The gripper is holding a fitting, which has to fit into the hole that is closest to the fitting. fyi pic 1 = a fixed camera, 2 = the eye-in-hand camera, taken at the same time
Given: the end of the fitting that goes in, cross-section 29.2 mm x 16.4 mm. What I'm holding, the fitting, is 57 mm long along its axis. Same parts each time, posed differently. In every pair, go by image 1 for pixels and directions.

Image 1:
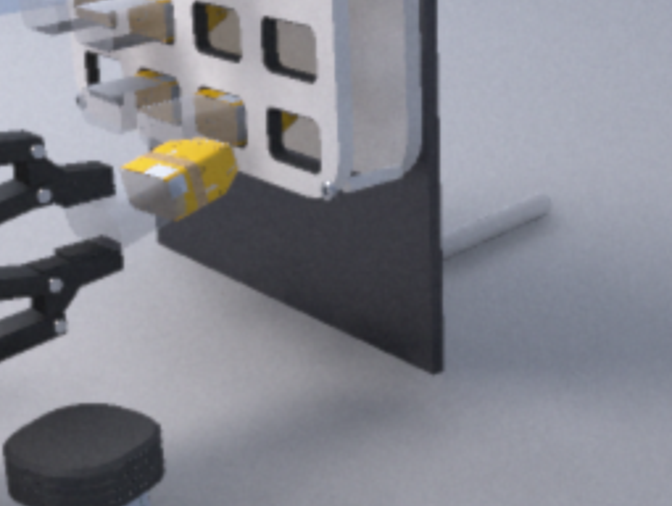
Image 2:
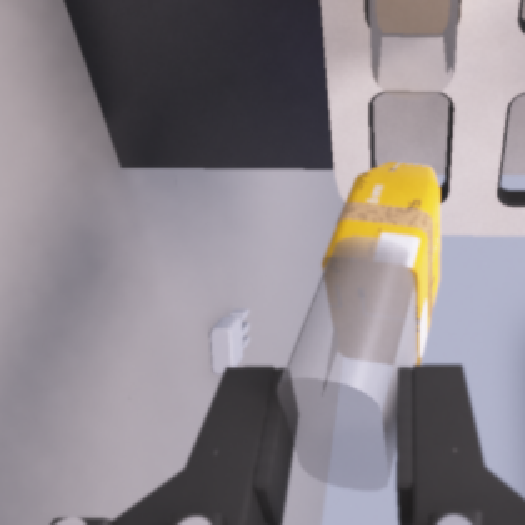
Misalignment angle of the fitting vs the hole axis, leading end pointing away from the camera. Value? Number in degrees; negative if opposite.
1
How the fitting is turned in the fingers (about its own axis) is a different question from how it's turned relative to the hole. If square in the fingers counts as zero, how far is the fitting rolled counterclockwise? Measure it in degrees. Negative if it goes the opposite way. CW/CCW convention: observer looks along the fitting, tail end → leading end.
1
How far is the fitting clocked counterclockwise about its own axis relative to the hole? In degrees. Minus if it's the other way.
1
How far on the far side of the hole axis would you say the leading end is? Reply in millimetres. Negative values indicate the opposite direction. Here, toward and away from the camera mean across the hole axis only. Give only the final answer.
6
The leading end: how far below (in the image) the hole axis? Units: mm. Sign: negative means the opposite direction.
-2
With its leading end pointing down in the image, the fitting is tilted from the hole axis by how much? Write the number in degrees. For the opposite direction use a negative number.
-12
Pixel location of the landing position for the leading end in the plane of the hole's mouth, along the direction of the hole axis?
(283, 137)
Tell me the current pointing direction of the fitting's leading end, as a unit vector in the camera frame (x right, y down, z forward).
[0.80, -0.46, 0.38]
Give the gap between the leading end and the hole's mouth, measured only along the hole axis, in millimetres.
27

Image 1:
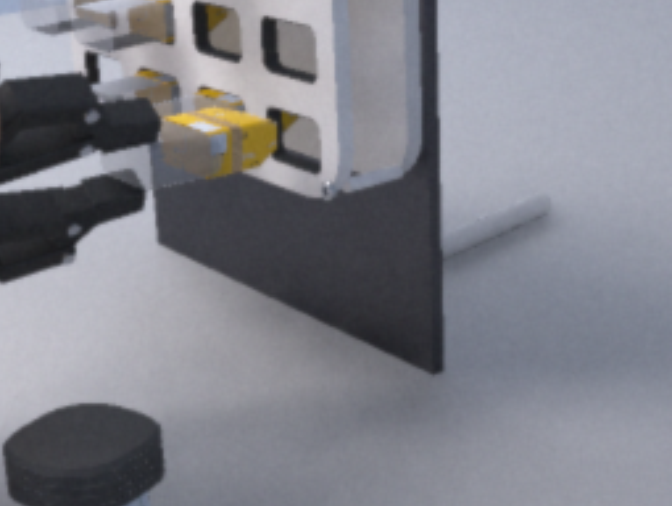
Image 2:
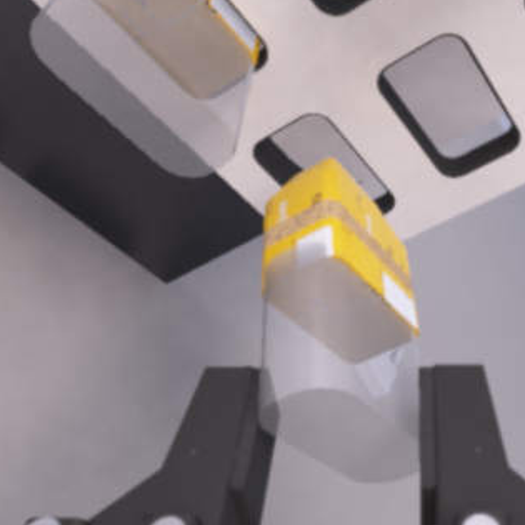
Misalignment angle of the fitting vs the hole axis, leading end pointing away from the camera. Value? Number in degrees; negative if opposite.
4
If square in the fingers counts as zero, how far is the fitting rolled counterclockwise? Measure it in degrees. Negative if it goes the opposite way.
29
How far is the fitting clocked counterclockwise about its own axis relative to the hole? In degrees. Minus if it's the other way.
-2
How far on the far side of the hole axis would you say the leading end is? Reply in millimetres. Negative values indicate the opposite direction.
1
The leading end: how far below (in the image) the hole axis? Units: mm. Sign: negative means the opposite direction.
-6
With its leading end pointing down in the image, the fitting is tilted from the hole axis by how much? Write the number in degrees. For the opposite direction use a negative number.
2
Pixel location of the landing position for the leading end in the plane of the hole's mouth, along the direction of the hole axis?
(287, 124)
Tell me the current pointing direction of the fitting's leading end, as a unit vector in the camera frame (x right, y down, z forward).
[0.86, -0.23, 0.45]
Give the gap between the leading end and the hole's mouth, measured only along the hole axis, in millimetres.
12

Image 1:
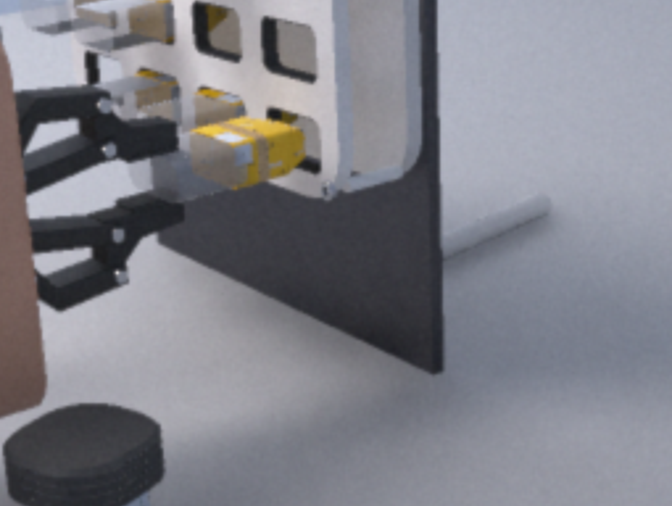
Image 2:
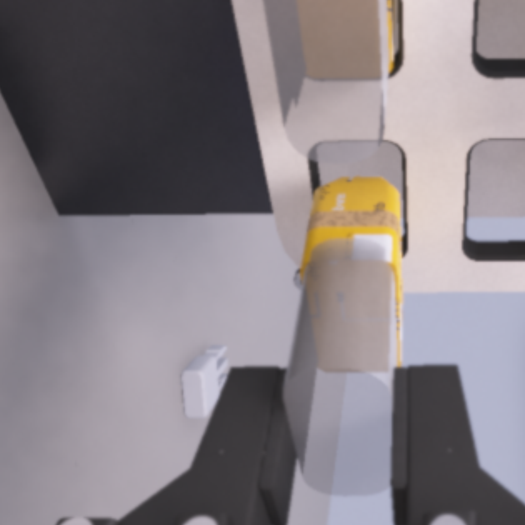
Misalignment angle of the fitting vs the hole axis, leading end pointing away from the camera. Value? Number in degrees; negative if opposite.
0
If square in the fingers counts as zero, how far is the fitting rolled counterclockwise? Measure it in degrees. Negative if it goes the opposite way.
0
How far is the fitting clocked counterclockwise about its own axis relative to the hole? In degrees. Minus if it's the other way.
0
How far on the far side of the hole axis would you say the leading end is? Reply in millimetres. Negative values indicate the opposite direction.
0
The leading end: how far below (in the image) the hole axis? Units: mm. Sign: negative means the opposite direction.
-1
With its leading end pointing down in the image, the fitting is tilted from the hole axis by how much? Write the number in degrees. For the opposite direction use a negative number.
0
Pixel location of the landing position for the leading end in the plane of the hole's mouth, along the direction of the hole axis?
(293, 138)
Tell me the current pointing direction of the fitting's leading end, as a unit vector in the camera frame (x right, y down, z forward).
[0.89, -0.26, 0.39]
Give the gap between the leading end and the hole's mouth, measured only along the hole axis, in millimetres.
1

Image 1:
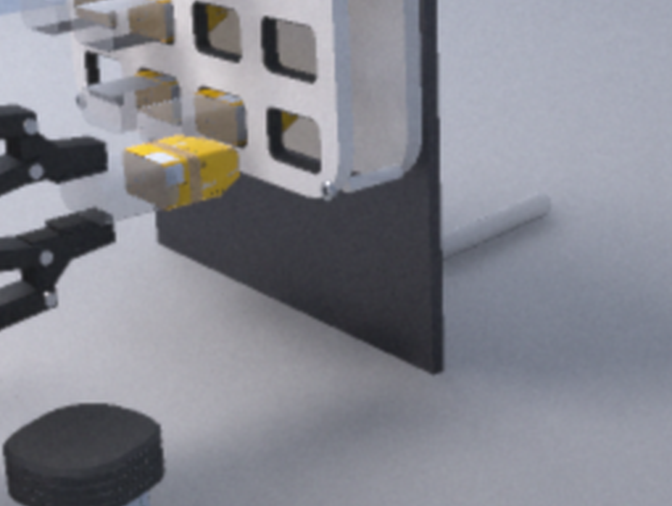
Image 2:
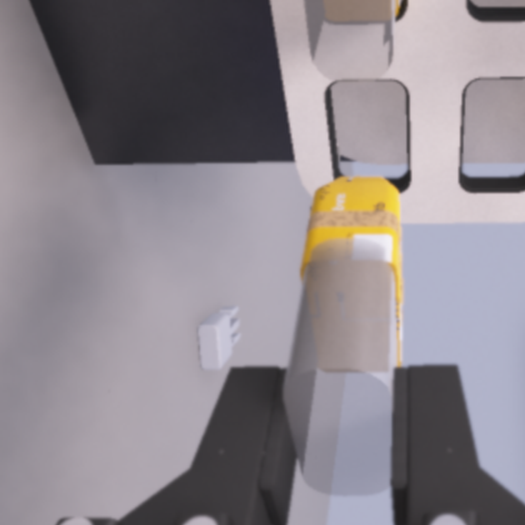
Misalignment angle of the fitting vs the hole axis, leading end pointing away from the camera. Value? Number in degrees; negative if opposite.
0
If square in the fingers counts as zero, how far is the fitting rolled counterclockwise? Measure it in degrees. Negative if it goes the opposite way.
0
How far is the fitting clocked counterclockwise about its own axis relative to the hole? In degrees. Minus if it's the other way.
0
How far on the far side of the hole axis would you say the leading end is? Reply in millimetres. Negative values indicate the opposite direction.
0
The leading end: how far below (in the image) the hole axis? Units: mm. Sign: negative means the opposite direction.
0
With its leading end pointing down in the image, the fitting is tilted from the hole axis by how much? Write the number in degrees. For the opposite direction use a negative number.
0
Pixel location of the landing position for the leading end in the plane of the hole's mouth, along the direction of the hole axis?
(293, 140)
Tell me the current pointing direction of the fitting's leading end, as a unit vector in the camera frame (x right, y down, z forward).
[0.89, -0.26, 0.39]
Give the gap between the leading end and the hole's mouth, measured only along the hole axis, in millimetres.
29

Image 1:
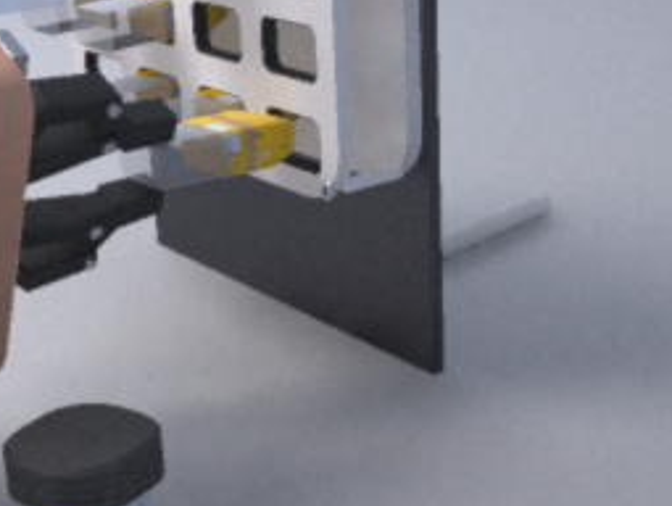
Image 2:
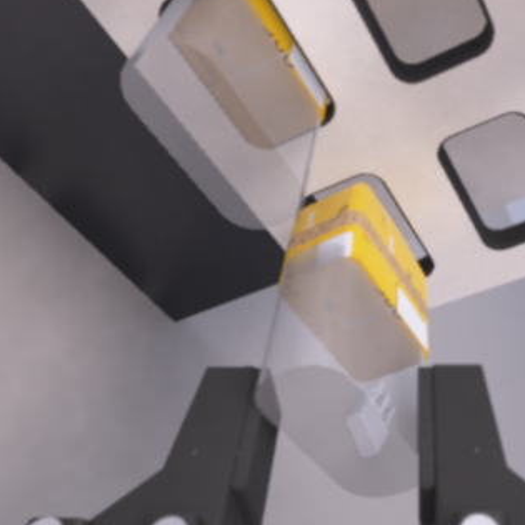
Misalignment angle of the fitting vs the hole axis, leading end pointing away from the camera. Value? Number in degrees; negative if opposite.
-2
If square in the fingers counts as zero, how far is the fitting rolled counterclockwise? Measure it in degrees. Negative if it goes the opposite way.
27
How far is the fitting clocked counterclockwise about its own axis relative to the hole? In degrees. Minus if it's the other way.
2
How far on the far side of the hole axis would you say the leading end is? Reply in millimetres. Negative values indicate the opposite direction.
5
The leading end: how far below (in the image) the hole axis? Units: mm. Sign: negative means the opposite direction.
-4
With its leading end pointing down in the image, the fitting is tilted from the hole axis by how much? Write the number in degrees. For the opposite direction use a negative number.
2
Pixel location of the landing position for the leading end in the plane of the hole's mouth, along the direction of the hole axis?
(283, 131)
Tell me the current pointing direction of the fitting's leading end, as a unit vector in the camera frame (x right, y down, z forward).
[0.91, -0.22, 0.36]
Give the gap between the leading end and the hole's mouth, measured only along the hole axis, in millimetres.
1

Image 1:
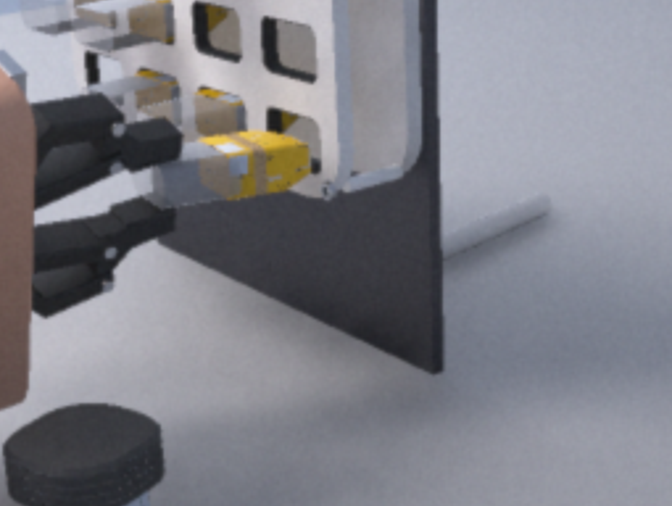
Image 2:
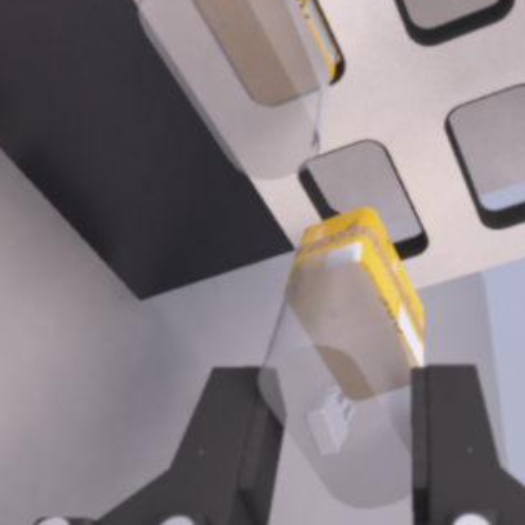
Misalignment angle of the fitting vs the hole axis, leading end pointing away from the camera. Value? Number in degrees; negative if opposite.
-9
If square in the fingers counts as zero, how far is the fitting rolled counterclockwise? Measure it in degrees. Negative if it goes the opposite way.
22
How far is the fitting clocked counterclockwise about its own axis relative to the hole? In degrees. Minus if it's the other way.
2
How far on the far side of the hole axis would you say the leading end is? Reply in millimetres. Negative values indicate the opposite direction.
-7
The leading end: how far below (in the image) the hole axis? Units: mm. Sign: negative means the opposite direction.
6
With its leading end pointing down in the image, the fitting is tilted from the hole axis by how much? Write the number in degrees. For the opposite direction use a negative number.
5
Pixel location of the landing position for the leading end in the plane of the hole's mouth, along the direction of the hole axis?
(307, 152)
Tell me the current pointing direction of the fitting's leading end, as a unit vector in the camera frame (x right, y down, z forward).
[0.96, -0.18, 0.23]
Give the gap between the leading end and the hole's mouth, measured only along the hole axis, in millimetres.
3
